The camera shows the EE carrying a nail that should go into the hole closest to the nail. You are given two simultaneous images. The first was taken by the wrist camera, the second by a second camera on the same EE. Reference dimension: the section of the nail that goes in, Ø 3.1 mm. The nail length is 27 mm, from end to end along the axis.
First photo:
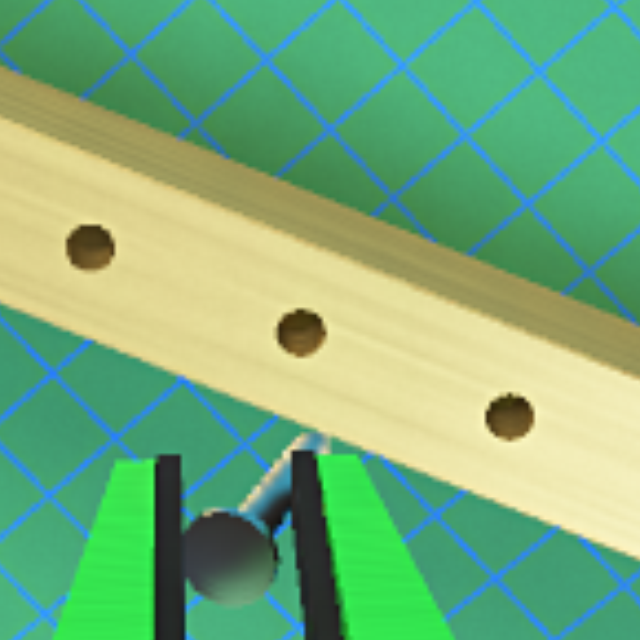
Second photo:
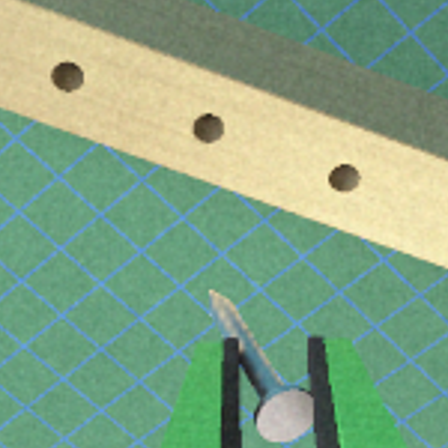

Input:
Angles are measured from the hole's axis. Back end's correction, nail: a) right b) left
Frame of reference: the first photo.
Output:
a
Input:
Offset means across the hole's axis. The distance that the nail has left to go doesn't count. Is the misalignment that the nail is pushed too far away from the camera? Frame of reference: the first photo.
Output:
No
